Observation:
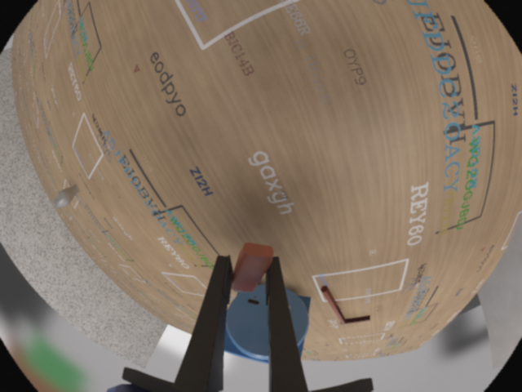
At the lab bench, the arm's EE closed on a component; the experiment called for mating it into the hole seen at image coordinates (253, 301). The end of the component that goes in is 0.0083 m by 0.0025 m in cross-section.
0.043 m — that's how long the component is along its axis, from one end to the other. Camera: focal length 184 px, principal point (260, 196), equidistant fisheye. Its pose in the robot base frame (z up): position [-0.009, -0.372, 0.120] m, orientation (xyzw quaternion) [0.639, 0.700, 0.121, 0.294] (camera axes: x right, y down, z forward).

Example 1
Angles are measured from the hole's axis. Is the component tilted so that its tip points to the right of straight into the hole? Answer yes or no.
no
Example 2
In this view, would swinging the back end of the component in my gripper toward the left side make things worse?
No
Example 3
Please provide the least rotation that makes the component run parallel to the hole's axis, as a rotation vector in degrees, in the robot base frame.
[0, -1, 15]
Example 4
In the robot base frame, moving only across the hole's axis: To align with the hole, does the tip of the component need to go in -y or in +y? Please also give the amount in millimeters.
3.3 mm +y
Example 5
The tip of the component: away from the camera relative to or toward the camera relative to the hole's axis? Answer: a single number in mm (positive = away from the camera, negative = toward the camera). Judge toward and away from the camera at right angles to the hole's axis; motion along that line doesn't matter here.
-8.1
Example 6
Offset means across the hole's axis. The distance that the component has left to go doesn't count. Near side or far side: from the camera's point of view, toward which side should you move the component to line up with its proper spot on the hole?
Far side
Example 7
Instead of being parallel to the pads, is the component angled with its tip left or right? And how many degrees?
14 degrees left
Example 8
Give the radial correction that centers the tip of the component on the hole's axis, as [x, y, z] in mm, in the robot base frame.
[0.0, 3.3, -10.4]
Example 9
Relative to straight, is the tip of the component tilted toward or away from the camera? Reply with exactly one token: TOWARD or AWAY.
AWAY
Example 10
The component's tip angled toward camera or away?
away
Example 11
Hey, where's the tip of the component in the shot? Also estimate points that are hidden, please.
(240, 290)
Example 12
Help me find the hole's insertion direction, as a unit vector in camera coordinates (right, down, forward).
[0.00, 0.83, 0.56]
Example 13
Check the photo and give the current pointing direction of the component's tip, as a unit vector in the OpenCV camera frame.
[-0.25, 0.75, 0.61]
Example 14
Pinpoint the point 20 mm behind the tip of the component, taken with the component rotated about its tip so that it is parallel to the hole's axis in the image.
(236, 272)
